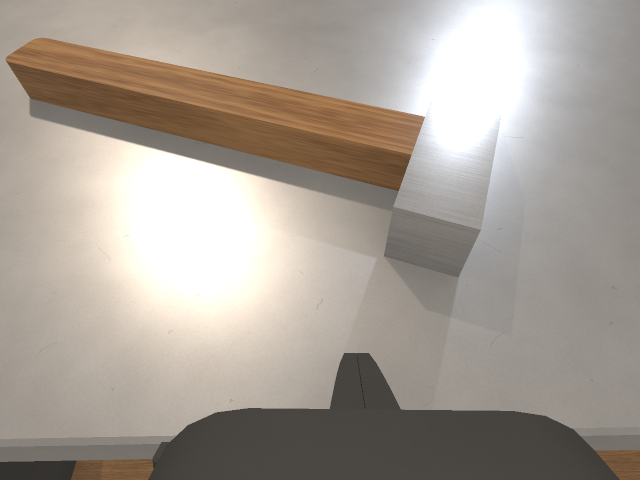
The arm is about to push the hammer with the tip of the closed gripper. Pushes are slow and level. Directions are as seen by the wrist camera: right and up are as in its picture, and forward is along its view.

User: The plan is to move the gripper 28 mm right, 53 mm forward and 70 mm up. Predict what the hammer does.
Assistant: It slides along with almost no turn.

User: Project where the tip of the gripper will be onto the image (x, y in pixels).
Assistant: (406, 182)
